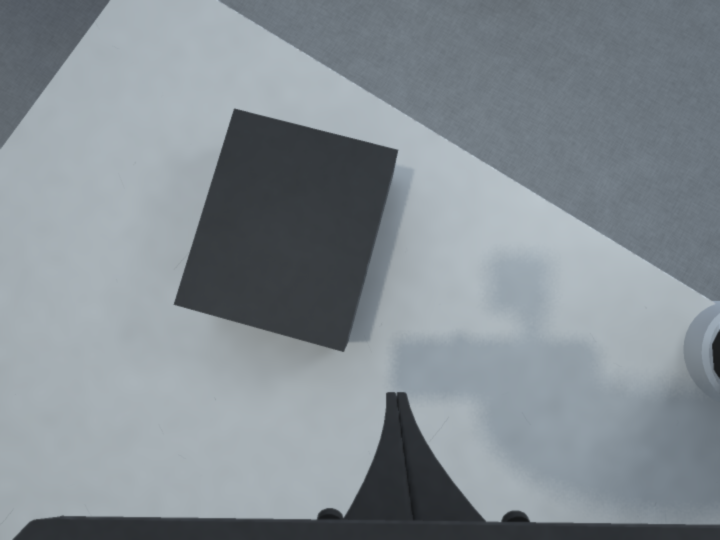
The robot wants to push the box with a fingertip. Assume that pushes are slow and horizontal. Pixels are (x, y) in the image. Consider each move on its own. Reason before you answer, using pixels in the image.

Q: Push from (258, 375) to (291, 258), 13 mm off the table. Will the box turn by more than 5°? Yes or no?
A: Center of mass: (295, 233)
Looking along the push, its line passes 1 mm left of the center of mass.
That leaves almost no lever to turn it.
Answer: No

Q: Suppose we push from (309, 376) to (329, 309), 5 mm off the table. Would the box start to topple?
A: Center of mass: (295, 233)
The push is 5 mm up, and the edge of the base is 82 mm past the center of mass.
Tipping takes table friction over about 16.4, and most tables have less.
Answer: No.

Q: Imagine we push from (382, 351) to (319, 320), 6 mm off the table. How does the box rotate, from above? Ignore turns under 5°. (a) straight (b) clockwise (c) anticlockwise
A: Center of mass: (295, 233)
Looking along the push, its line passes 58 mm left of the center of mass.
Pushing on the left turns it clockwise.
Answer: b
